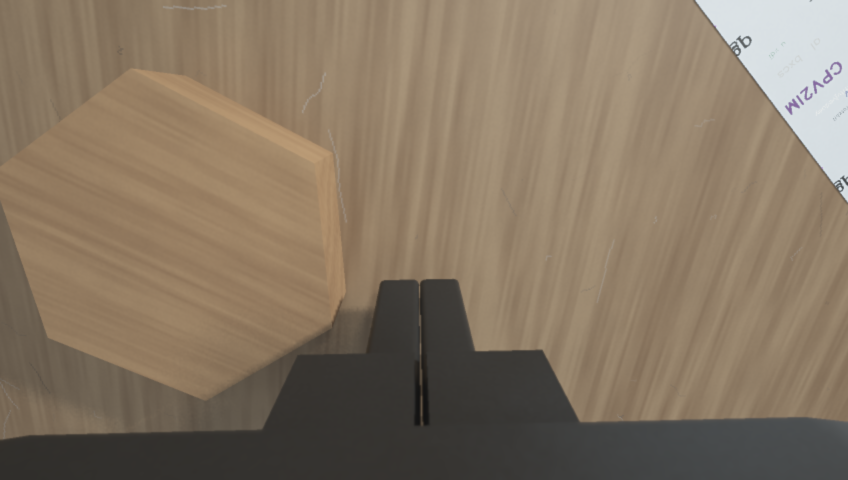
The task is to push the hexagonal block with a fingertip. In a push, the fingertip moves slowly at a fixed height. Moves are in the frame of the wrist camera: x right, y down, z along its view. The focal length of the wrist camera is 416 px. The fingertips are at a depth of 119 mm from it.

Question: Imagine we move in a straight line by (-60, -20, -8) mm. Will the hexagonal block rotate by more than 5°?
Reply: No
